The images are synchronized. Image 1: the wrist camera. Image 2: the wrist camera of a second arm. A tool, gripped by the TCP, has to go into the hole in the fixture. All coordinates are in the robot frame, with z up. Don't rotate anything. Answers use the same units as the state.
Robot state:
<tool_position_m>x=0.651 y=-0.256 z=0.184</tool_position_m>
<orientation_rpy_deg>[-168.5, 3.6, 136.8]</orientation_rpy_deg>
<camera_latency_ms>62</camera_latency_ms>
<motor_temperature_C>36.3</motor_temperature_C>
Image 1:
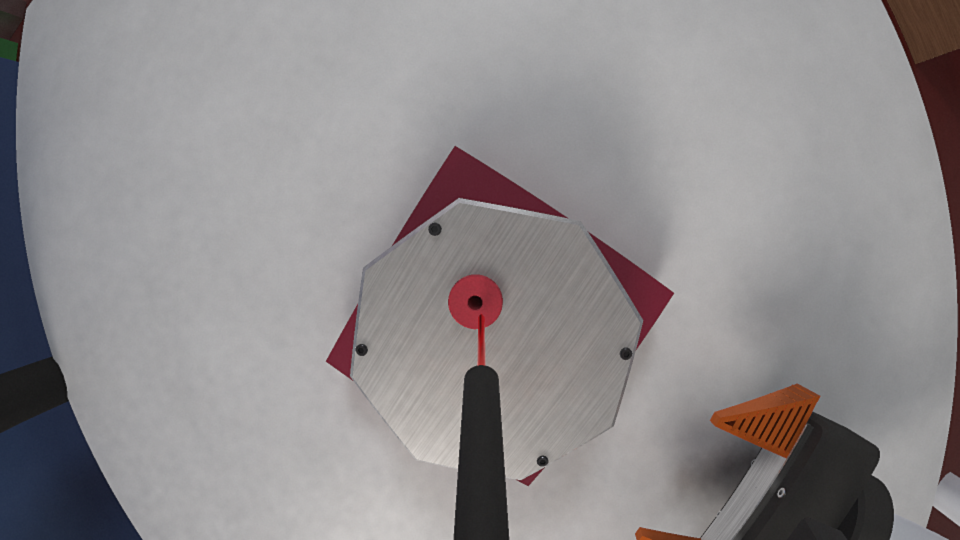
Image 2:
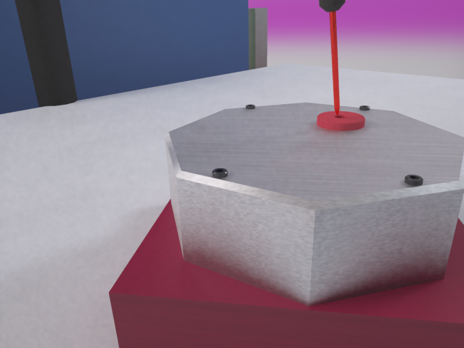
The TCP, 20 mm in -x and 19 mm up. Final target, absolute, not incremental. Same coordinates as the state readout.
x=0.631 y=-0.256 z=0.203
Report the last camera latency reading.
62 ms
